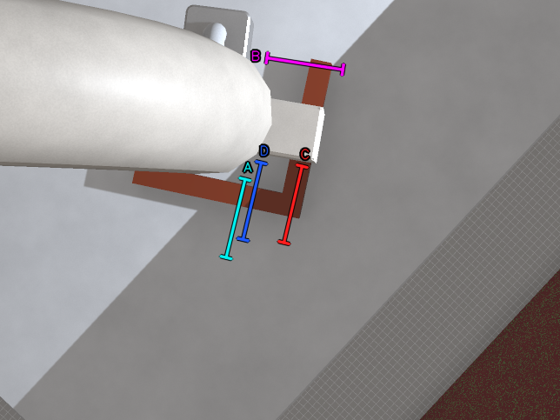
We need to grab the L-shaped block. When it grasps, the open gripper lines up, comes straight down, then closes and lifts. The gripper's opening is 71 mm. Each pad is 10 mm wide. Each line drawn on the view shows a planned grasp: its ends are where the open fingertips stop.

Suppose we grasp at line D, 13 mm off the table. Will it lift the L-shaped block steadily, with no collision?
Yes
